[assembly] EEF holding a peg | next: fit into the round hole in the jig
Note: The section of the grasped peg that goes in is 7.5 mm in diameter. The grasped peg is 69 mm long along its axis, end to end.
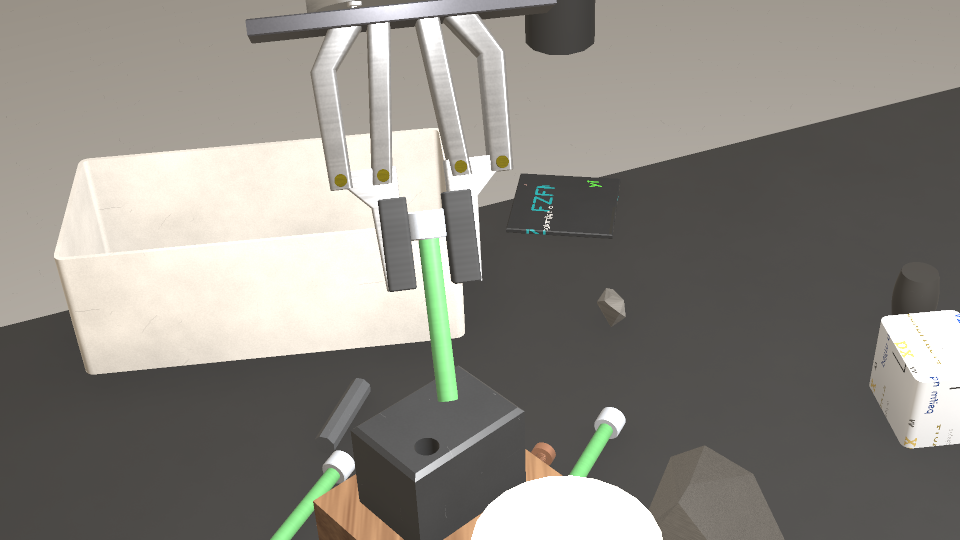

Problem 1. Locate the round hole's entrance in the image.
[426, 446]
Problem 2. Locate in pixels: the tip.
[448, 399]
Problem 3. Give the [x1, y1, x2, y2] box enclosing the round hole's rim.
[414, 437, 439, 455]
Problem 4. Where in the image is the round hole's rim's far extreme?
[426, 437]
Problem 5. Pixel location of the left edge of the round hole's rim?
[414, 447]
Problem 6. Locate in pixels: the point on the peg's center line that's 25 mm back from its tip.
[439, 331]
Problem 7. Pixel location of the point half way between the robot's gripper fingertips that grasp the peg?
[434, 285]
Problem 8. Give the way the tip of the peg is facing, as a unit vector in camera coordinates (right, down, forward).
[0.12, 0.99, 0.05]
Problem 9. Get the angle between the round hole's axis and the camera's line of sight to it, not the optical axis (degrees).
47
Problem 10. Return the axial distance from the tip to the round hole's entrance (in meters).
0.0274
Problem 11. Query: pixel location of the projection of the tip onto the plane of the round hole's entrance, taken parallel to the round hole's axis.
[451, 454]
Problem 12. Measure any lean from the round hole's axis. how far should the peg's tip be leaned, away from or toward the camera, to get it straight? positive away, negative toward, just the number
+33°
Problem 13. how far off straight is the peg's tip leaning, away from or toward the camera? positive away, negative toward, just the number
-33°
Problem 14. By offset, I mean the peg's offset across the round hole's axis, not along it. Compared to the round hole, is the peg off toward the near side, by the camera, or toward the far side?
Toward the near side, 5.4 mm.
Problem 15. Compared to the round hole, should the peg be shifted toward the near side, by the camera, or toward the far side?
Toward the far side, 5.4 mm.
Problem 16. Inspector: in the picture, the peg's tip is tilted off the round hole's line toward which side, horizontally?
Right
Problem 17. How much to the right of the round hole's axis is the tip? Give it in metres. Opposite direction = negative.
0.0091
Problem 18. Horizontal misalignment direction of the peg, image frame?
right
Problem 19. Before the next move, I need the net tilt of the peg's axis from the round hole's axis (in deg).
33
